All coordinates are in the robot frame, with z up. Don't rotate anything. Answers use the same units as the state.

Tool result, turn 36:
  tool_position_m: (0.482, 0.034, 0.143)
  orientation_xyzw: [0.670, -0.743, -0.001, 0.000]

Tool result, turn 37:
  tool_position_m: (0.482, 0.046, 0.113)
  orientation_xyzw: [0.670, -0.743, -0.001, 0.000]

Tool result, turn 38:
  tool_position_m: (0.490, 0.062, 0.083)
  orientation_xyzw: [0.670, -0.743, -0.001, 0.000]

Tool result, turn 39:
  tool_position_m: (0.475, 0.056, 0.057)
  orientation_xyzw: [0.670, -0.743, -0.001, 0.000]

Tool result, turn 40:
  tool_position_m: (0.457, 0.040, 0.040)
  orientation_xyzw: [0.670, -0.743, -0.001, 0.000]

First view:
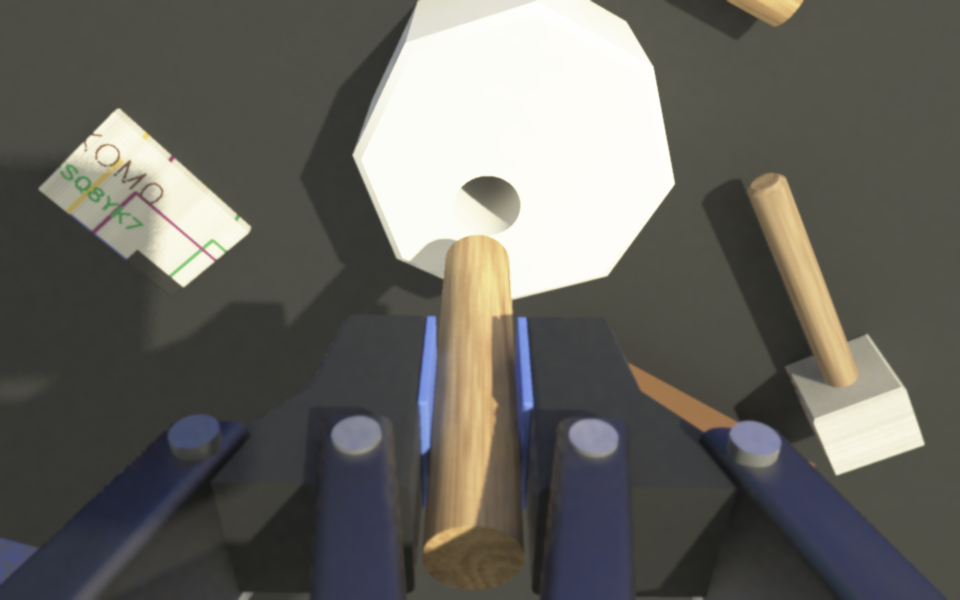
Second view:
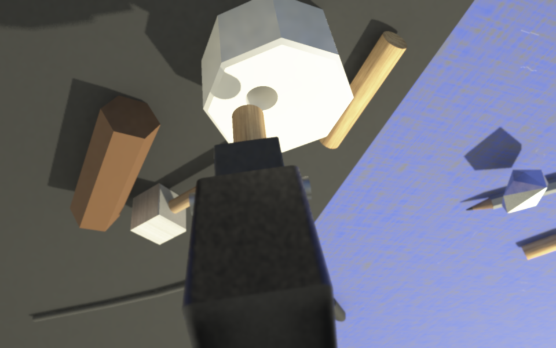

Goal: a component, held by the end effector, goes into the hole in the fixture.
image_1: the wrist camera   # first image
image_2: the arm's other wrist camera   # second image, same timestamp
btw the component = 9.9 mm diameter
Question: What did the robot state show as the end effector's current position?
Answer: (0.457, 0.040, 0.040)
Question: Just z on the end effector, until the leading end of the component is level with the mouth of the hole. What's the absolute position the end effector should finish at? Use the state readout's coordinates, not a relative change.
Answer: (0.457, 0.040, 0.031)
